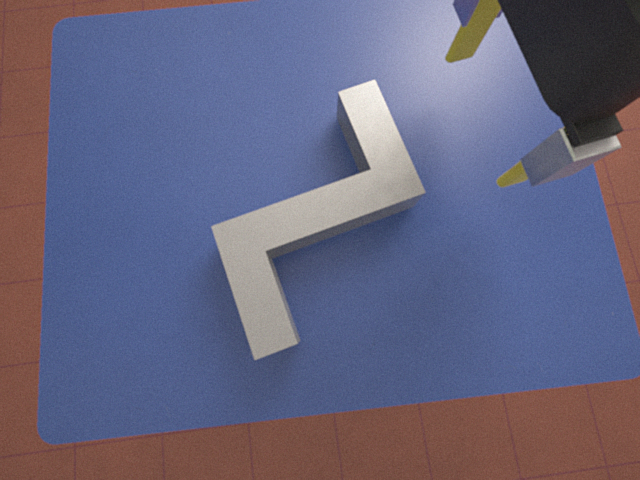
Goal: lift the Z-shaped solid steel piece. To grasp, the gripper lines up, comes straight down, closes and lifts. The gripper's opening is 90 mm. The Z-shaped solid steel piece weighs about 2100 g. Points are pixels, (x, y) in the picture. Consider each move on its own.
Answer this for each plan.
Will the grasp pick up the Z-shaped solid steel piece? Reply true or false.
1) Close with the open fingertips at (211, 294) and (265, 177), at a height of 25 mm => false
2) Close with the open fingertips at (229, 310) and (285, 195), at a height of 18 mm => false
